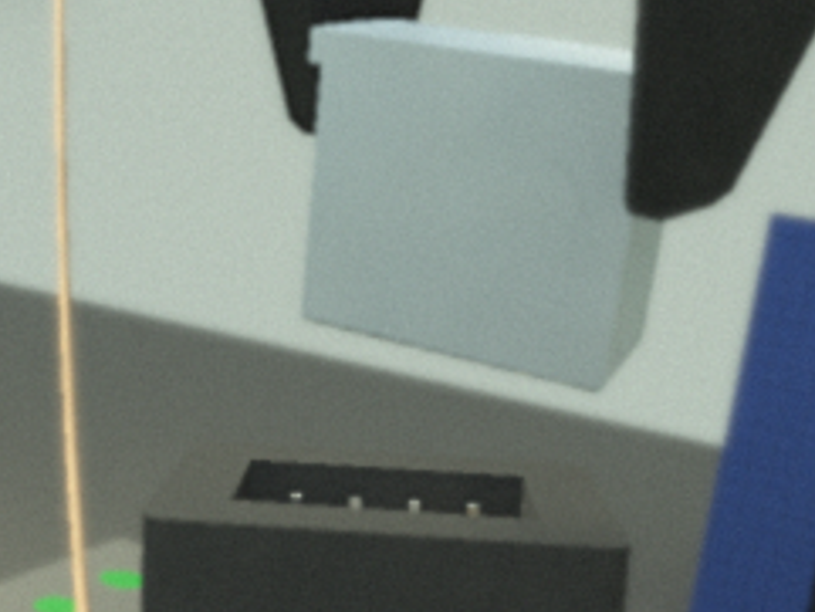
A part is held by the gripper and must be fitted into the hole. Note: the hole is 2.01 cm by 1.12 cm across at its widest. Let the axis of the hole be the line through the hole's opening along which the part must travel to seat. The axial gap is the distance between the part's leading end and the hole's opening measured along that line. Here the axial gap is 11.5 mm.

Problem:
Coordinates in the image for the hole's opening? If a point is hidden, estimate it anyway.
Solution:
(385, 487)

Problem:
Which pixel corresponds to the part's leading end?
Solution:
(471, 332)

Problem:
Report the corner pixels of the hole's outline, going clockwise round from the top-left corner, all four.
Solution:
(251, 459), (523, 476), (540, 519), (230, 500)

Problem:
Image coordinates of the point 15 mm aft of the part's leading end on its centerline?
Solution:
(503, 103)

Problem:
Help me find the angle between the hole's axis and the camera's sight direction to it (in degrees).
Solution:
75°

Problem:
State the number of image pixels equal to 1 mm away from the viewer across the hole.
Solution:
3.8

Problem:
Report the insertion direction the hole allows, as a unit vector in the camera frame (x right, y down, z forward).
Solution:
[-0.04, 0.99, 0.14]

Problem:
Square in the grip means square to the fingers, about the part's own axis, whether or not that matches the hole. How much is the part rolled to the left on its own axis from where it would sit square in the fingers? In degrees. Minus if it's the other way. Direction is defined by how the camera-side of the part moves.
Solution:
-14

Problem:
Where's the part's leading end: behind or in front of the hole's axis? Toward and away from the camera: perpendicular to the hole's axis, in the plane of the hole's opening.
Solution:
In front

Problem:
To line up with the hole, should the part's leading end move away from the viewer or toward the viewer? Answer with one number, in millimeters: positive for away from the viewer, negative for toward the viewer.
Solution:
2.8

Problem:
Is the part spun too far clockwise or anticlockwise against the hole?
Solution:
clockwise

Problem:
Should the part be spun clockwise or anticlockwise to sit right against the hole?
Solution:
anticlockwise

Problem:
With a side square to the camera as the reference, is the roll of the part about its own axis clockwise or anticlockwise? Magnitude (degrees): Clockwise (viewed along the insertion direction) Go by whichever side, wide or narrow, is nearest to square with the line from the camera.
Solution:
Clockwise, 17°

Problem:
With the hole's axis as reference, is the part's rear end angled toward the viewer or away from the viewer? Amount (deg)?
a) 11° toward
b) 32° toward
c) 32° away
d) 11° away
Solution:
a

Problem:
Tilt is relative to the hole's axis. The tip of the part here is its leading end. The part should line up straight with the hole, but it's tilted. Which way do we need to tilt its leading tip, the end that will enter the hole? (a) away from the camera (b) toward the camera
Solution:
b

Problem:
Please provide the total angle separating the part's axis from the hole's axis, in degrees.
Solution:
12°
